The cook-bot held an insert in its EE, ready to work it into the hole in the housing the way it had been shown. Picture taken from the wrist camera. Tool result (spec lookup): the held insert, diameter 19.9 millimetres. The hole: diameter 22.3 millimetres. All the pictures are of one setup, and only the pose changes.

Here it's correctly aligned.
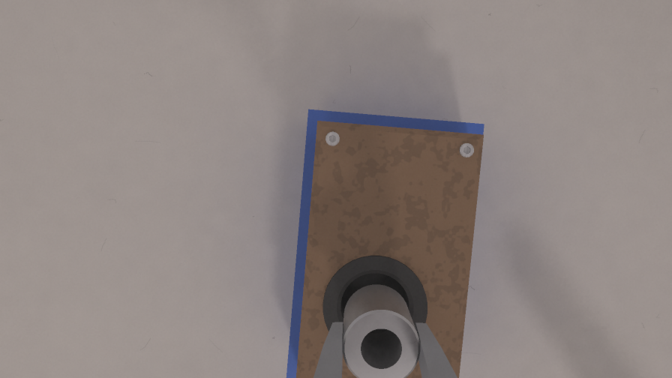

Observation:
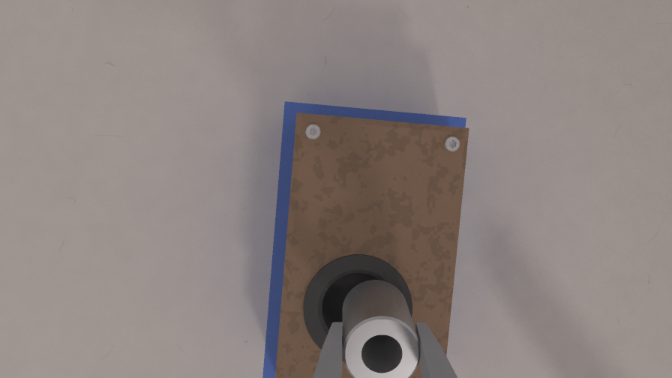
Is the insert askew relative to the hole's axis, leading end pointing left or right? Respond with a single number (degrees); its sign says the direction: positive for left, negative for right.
-5

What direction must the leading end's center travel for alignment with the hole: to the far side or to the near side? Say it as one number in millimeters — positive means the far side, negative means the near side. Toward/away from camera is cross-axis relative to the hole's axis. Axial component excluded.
-2

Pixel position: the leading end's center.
[374, 311]

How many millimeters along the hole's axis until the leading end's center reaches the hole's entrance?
2 mm
